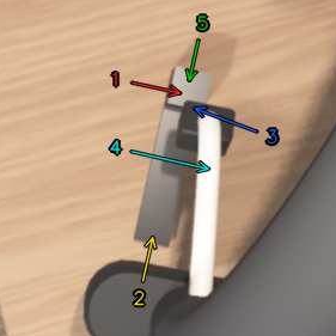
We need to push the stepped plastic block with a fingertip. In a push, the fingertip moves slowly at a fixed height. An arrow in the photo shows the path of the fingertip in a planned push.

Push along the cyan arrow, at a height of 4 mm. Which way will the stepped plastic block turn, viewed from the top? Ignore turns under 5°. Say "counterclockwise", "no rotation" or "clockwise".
counterclockwise
